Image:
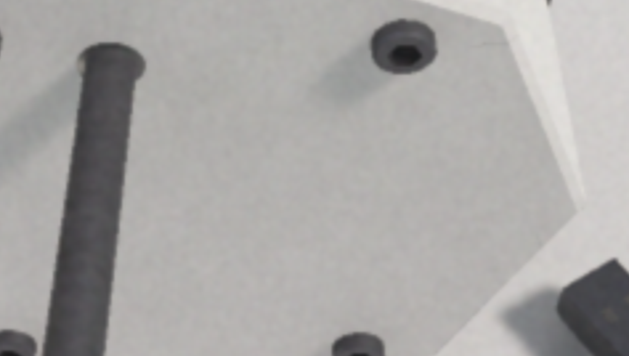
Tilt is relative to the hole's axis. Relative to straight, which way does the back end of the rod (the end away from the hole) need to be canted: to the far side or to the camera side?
Far side

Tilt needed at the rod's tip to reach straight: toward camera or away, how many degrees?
Toward, 6.2°

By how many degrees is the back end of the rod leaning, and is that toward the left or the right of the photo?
3.0°, toward the left.
